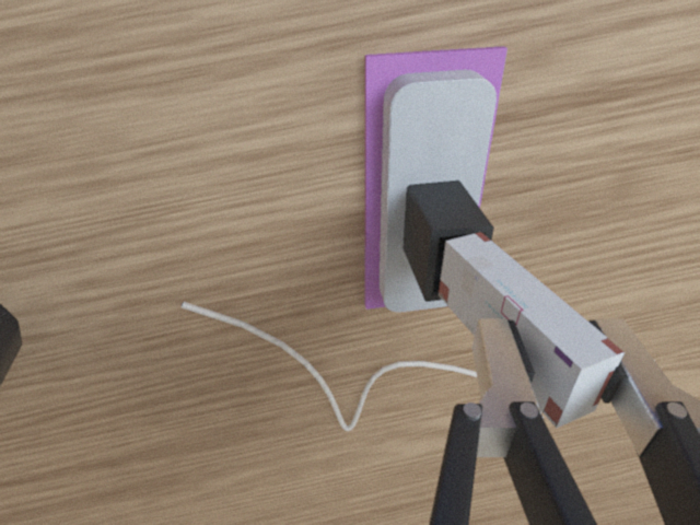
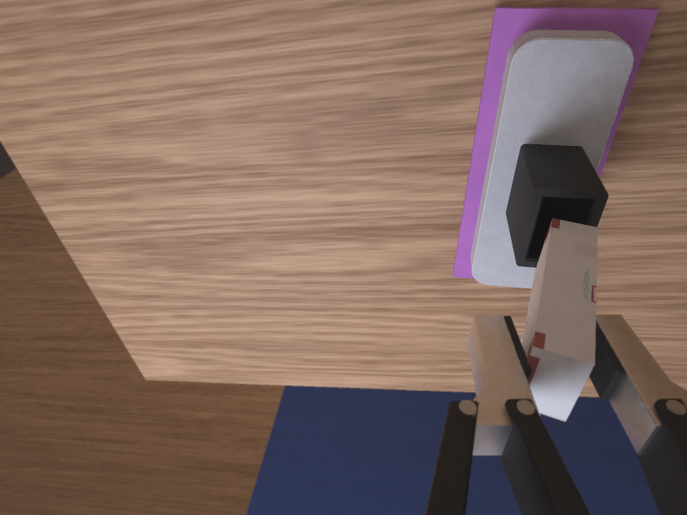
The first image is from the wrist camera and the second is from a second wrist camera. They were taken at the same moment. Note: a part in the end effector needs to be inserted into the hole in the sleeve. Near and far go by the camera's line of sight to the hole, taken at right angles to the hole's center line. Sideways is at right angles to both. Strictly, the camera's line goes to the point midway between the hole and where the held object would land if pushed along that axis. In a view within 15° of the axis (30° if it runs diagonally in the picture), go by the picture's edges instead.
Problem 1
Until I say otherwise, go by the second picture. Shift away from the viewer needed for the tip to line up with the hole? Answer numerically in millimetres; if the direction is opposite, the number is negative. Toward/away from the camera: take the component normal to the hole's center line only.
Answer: -5.6
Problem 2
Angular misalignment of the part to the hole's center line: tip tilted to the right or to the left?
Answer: right
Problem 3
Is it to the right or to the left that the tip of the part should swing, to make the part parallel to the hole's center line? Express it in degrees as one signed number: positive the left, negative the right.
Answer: +13
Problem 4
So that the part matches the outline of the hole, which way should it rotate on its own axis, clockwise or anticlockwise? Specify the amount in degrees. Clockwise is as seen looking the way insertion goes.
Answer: anticlockwise, 1 degree
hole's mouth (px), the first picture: (457,265)
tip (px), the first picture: (459,264)
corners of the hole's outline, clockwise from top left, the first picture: (440,238), (483,234), (473,289), (433,294)
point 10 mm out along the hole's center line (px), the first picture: (465,280)
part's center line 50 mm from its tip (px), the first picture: (543,347)
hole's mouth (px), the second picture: (559,231)
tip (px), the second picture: (564,251)
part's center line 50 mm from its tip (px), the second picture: (555,338)
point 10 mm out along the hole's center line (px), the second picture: (564,246)
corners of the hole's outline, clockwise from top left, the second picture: (544,198), (594,201), (573,262), (527,259)
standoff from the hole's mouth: 6.0 mm
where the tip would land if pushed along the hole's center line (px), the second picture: (561,242)
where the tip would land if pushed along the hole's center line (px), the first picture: (454,256)
